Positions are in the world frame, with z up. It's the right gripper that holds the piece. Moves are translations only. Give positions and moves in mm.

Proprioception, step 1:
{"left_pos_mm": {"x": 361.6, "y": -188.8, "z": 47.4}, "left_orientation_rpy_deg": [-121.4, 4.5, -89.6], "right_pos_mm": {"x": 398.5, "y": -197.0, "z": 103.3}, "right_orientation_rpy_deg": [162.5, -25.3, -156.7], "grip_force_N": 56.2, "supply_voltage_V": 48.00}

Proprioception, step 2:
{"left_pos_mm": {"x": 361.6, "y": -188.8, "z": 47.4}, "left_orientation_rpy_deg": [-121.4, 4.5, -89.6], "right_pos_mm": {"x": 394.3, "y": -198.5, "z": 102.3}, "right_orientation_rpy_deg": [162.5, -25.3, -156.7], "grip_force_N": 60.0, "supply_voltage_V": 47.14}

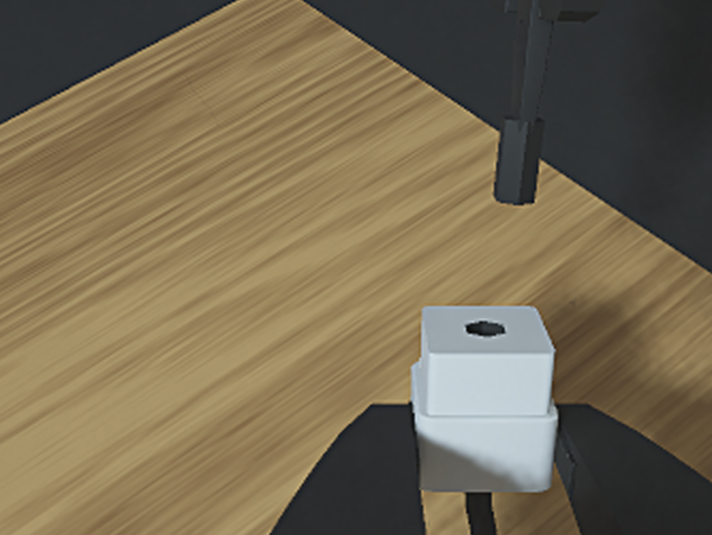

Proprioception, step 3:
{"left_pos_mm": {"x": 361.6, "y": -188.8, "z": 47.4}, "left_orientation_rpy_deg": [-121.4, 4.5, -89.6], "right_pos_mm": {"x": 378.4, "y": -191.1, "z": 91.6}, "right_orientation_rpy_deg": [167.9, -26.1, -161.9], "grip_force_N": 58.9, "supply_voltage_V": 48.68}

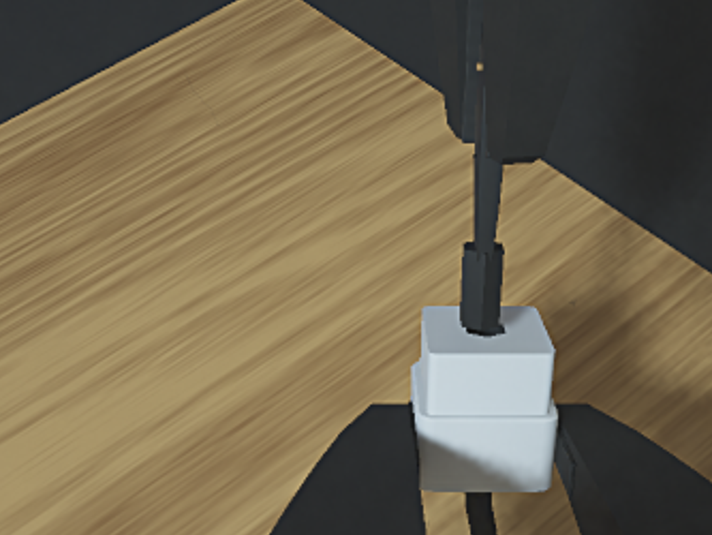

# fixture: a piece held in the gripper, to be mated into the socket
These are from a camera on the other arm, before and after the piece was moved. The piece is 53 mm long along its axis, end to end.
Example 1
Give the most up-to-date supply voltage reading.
48.68 V
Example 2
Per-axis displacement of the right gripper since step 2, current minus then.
{"x": -15.9, "y": 7.4, "z": -10.7}
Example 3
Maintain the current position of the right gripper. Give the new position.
{"x": 378.4, "y": -191.1, "z": 91.6}
